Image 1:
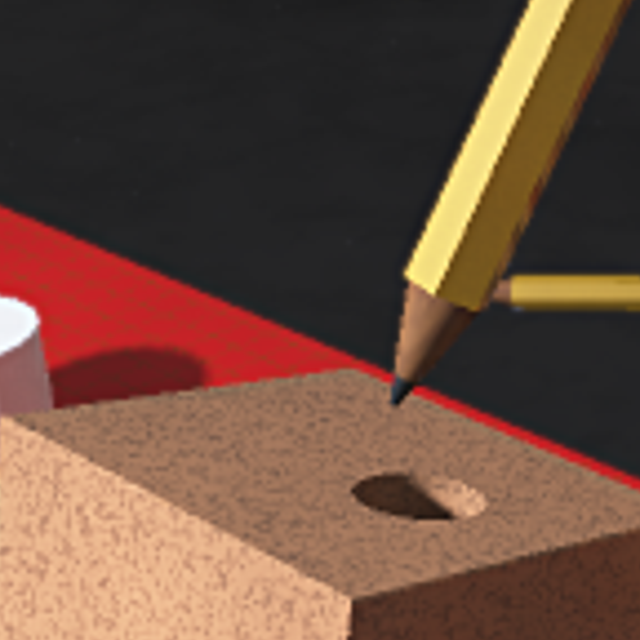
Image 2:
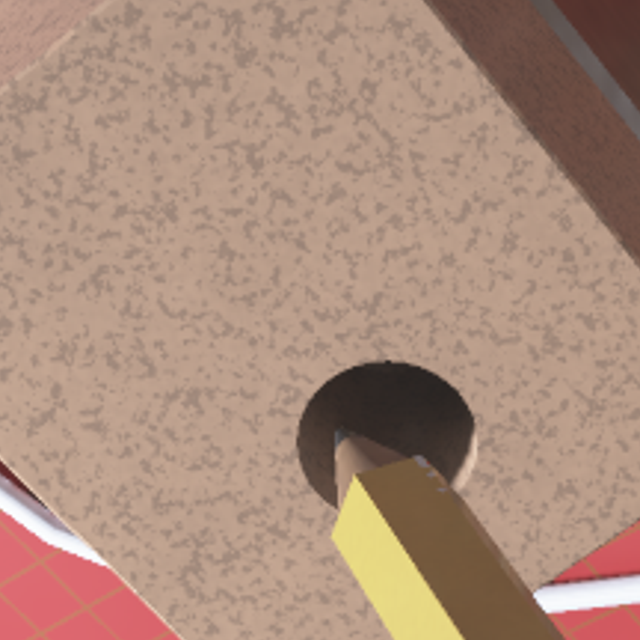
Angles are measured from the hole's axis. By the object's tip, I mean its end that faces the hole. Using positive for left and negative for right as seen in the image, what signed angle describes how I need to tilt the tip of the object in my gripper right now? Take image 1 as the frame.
-17°
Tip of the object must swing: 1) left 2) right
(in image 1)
2
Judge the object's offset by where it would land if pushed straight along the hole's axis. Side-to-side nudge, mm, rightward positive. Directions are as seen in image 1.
4 mm
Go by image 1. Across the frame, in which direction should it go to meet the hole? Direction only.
right
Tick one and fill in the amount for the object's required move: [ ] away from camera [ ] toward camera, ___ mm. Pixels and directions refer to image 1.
Toward camera, 4 mm
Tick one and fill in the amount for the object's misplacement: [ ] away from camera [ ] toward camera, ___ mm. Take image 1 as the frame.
Away from camera, 4 mm
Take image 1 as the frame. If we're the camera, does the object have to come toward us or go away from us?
toward us
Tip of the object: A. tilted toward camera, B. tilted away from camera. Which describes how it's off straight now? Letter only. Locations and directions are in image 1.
A
